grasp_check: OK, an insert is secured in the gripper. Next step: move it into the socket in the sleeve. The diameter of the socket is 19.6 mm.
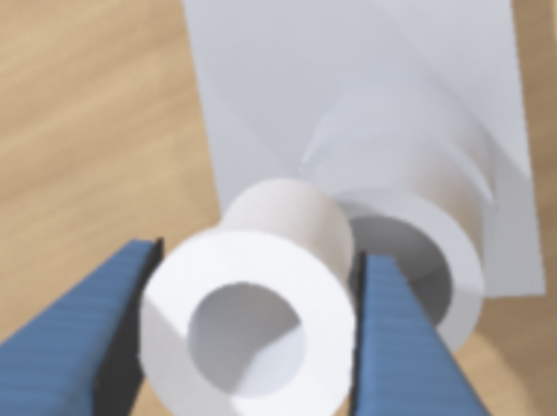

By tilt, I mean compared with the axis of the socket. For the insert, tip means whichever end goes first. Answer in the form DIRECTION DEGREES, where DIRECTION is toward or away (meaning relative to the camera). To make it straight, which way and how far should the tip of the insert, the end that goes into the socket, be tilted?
toward 6

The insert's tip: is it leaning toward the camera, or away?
away

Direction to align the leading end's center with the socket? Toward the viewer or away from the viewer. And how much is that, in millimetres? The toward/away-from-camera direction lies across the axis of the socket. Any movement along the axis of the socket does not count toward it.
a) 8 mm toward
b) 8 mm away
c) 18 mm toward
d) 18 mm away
b

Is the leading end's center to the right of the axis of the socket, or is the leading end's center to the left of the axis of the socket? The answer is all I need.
Left

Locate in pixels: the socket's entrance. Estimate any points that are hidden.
(379, 283)

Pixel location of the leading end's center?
(286, 244)

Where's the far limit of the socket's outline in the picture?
(361, 345)

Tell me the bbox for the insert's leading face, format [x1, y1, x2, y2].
[220, 178, 353, 308]

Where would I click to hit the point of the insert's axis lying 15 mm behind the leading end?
(261, 302)

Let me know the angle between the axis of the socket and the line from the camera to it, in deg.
32 degrees

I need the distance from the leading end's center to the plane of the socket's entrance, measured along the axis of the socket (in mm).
10 mm

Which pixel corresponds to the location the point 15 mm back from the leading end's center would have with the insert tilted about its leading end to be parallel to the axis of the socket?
(258, 315)

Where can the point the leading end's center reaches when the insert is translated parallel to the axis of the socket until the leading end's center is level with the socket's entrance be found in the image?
(301, 204)

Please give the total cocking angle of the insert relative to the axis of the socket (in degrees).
6 degrees
